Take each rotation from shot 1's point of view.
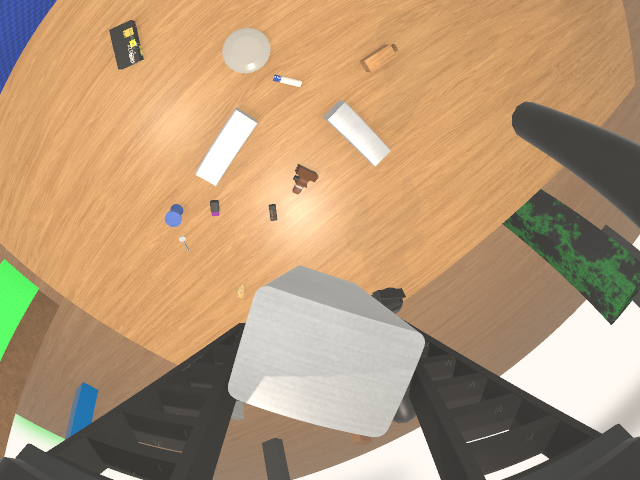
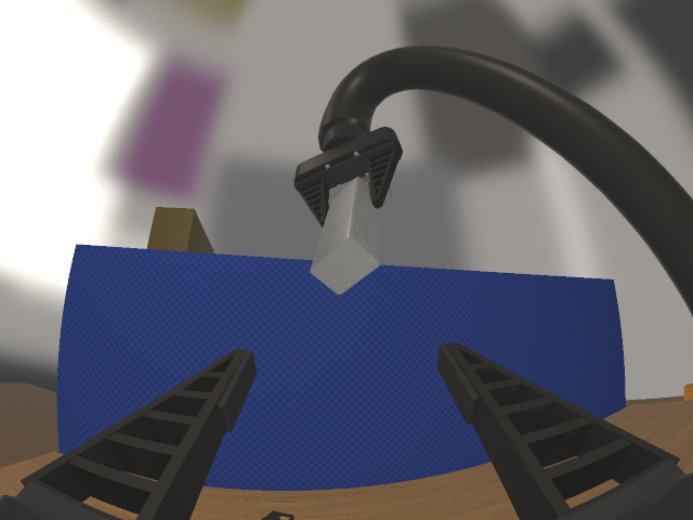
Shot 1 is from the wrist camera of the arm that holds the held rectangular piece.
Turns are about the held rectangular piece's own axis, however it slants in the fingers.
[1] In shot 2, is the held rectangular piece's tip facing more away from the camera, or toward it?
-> toward
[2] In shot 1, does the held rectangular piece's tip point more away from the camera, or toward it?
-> away
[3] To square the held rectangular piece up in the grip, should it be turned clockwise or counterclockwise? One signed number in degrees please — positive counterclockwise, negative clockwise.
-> 20
